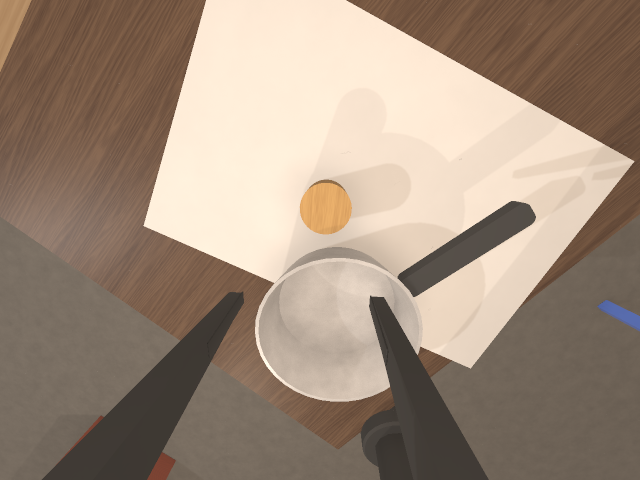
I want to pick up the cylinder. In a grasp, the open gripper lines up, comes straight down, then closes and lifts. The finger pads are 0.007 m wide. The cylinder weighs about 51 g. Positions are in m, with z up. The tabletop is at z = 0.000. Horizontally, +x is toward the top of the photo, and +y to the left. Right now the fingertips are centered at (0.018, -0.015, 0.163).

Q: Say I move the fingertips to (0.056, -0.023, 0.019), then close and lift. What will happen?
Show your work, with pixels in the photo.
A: Open fingertips: (293, 194) and (358, 195)
Their height above the table: 0.019 m
Way in: clear.
The fingers overlap it by 0.028 m from their tips.
Width at the pads: 0.045 m
Once gripped, the pads press on it about 15° from head-on.
Weight: about 51 g
Center of mass: (325, 205), 0.010 m horizontally from the middle of where it's gripped
The pads can hold that.
Answer: It's held firmly, and lifts cleanly.

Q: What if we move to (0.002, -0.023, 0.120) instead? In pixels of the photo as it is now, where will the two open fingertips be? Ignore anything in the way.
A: (276, 288) and (370, 290)

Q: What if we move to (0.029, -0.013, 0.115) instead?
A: (261, 248) and (357, 251)
